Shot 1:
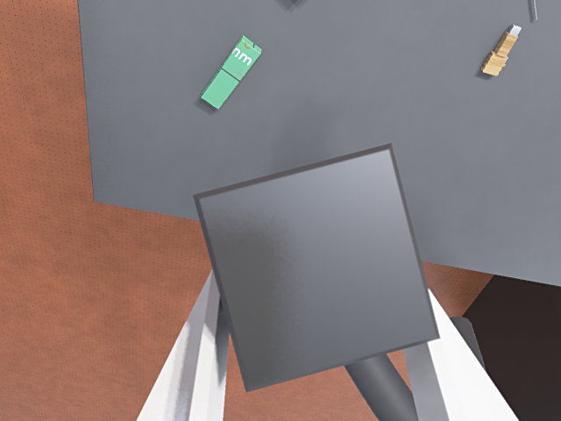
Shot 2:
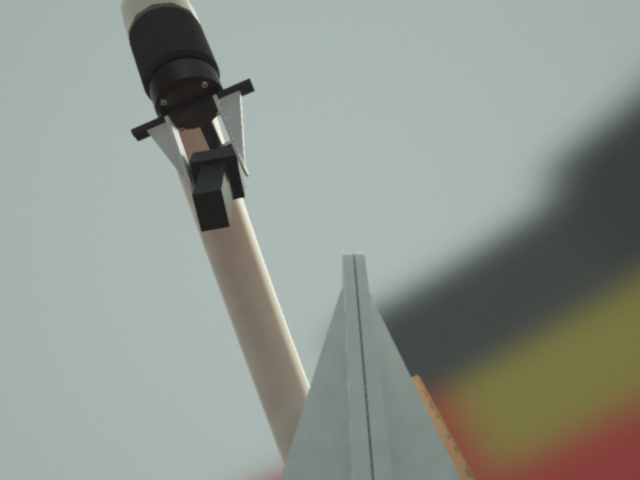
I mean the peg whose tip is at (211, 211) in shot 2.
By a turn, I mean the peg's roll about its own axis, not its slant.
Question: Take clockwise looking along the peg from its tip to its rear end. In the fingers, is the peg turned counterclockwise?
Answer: no
